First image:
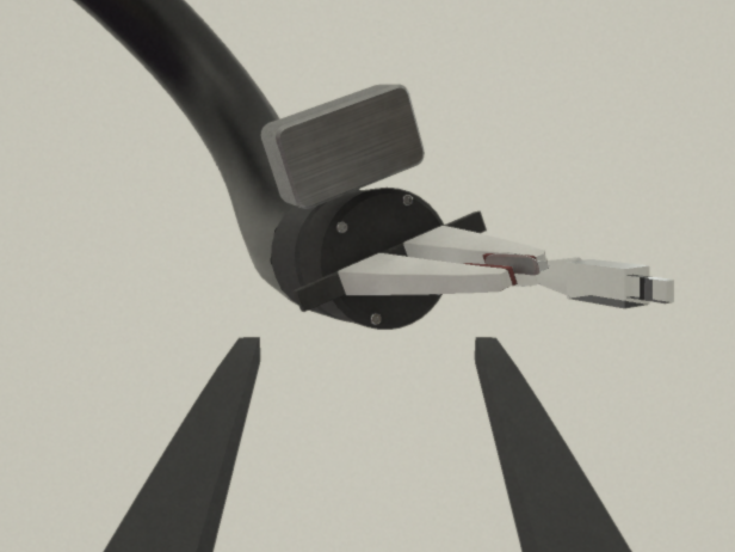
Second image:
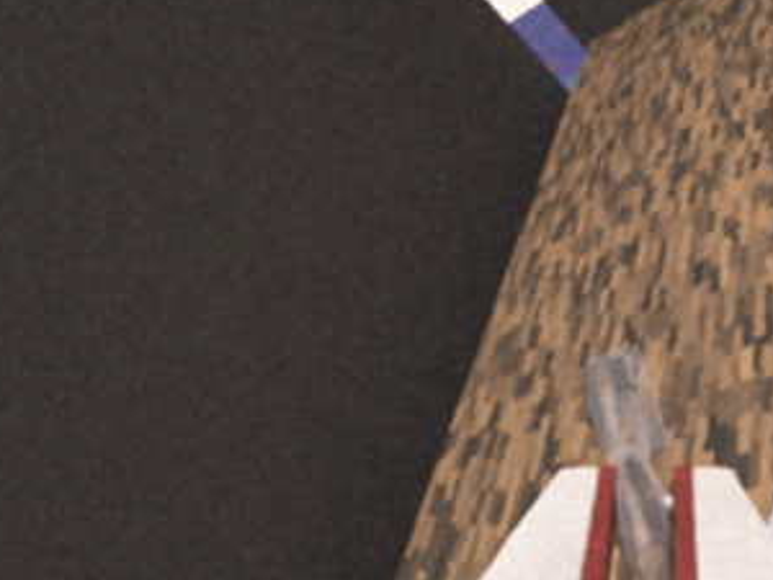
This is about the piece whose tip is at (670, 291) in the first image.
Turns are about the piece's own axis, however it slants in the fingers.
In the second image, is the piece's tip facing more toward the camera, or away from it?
Away
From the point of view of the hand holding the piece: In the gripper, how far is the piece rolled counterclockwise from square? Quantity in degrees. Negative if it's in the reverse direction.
18
